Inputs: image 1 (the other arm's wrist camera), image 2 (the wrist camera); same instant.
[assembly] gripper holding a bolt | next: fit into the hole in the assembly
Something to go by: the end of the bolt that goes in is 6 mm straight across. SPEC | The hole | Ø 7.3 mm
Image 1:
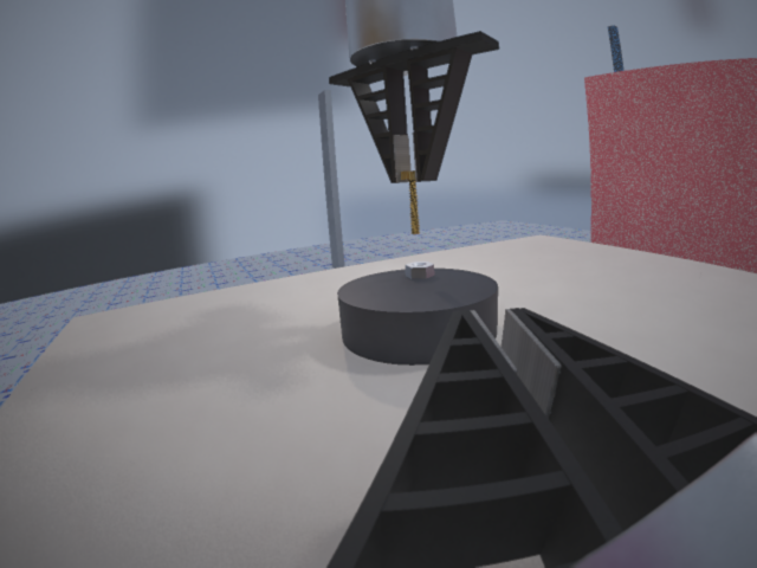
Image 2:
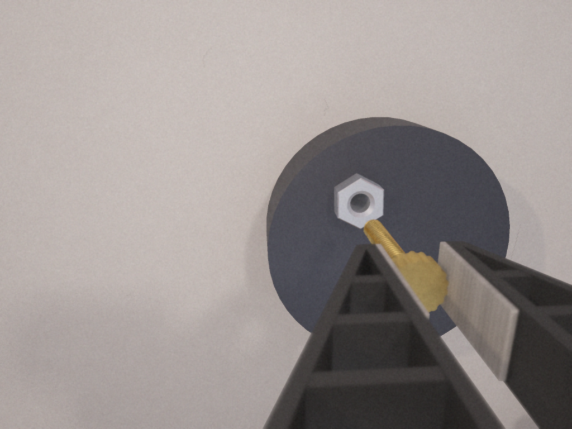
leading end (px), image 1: (415, 234)
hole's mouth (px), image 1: (419, 264)
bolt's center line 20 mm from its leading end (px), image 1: (413, 202)
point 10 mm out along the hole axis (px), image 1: (418, 249)
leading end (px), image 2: (372, 227)
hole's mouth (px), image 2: (361, 204)
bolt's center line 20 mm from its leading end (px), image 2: (391, 253)
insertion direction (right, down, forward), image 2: [-0.06, -0.32, 0.95]
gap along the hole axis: 19.9 mm
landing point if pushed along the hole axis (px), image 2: (358, 208)
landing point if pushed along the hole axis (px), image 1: (417, 264)
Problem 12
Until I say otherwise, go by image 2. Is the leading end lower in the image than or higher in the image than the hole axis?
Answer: lower
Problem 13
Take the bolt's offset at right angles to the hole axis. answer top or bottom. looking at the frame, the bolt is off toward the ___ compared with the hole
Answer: bottom
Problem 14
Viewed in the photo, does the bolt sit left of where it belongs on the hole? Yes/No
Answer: Yes
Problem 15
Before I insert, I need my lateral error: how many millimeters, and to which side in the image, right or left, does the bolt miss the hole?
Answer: 0.8 mm, left
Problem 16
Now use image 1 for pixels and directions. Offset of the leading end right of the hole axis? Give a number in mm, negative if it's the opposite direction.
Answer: -1.5
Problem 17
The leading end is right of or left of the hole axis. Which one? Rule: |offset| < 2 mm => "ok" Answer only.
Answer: ok
